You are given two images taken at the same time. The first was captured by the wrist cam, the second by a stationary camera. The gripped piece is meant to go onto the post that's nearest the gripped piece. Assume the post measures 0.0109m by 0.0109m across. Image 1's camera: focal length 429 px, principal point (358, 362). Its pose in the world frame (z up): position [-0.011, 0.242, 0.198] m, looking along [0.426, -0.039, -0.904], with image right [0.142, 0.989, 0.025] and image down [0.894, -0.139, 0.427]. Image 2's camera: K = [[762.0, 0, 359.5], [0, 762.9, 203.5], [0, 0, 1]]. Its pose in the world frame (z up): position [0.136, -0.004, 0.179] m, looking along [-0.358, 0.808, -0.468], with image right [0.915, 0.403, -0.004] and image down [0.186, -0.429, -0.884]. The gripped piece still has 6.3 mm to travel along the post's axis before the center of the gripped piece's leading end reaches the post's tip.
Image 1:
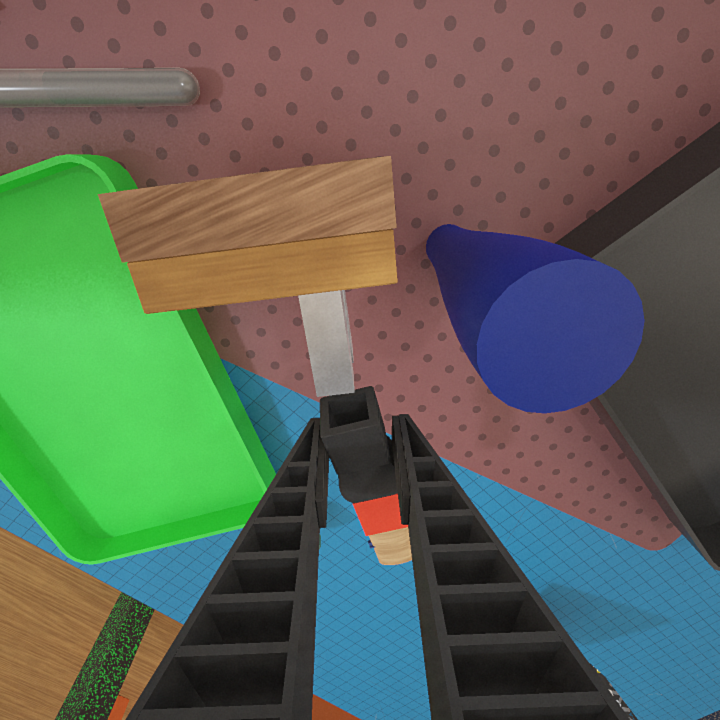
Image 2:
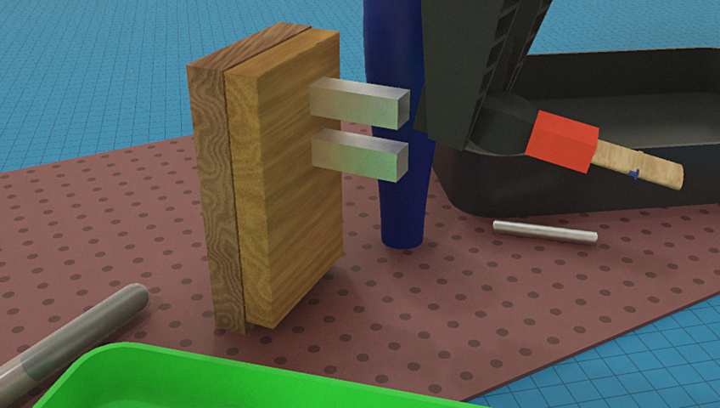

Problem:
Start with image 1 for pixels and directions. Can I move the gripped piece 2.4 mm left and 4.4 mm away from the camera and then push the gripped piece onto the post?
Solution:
Not yet. Swing the gripped piece's back end 8° left and 11° towards the camera, pivoting on its leading end. Then make that move, and slide it straight on.
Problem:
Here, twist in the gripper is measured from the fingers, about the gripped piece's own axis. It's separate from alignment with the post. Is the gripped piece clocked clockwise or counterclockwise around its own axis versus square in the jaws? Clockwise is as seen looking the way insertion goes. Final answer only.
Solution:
Clockwise
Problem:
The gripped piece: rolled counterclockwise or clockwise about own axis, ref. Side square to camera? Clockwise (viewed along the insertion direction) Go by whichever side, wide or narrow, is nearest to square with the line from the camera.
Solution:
Counterclockwise
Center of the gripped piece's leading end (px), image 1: (347, 409)
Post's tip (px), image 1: (336, 385)
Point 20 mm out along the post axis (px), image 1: (344, 440)
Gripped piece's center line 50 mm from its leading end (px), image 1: (381, 506)
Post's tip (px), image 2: (403, 109)
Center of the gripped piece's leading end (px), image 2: (424, 98)
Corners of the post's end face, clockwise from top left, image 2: (397, 99), (410, 89), (409, 119), (397, 129)
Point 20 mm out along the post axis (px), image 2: (458, 118)
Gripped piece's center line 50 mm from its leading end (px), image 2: (566, 142)
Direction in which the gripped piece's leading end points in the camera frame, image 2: [-0.93, -0.32, 0.18]
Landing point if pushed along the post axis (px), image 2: (407, 95)
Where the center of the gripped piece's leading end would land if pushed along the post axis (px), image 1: (345, 391)
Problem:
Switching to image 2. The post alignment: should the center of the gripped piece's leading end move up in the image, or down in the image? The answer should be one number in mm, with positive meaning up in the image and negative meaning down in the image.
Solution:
-4.9
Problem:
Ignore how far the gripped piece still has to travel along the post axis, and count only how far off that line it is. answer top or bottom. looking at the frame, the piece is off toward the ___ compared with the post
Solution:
top
